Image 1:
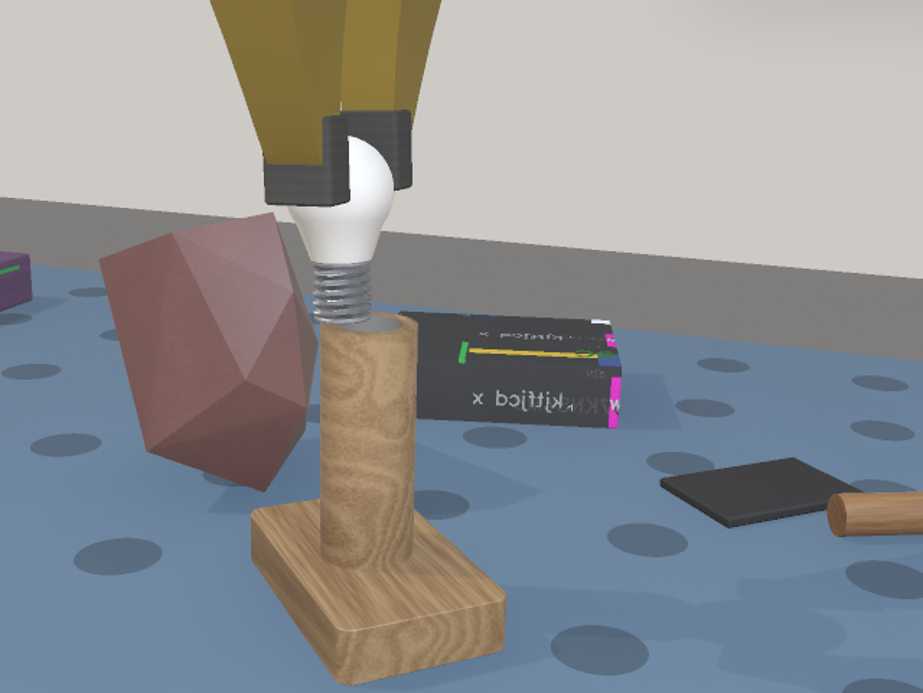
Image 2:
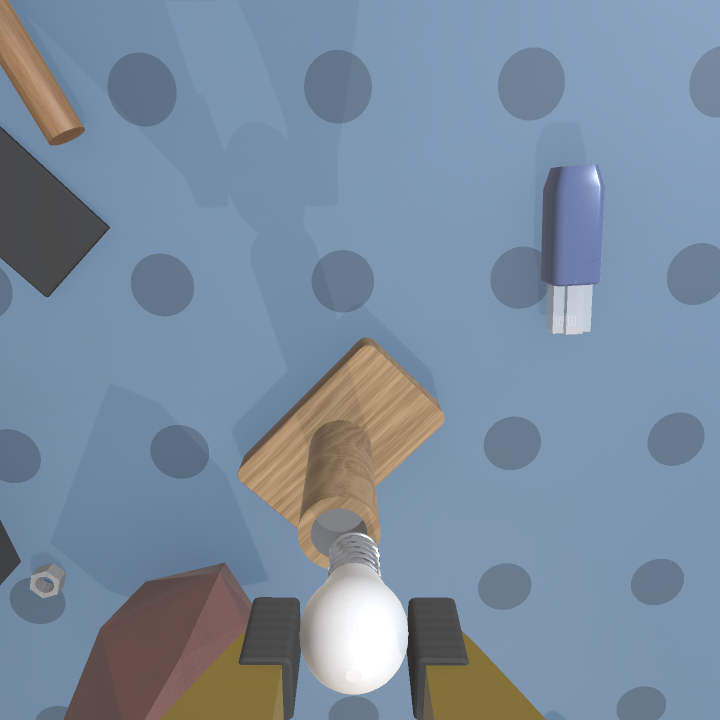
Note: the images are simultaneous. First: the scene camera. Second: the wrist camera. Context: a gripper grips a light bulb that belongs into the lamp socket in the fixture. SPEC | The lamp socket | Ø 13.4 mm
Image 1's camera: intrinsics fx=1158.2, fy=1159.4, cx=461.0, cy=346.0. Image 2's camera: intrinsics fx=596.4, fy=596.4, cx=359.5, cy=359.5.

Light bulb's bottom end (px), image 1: (343, 318)
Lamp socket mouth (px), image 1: (369, 323)
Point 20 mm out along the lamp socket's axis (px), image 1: (370, 224)
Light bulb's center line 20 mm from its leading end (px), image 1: (340, 218)
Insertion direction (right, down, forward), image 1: [-0.03, 0.96, 0.26]
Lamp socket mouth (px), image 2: (339, 534)
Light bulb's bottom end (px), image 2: (354, 552)
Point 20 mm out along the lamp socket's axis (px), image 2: (338, 587)
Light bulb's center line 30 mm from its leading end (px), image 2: (353, 650)
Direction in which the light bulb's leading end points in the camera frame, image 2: [-0.01, -0.31, 0.95]
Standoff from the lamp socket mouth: 1 mm
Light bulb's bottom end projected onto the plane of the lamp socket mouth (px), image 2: (354, 549)
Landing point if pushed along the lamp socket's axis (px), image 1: (343, 325)
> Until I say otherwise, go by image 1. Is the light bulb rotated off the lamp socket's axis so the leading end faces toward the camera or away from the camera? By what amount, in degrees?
Toward, 2 degrees
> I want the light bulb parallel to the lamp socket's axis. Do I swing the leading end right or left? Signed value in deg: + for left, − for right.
+2
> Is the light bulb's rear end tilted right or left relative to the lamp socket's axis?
Left
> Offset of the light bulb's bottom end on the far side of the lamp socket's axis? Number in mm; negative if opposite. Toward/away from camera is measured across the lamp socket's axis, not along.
-2
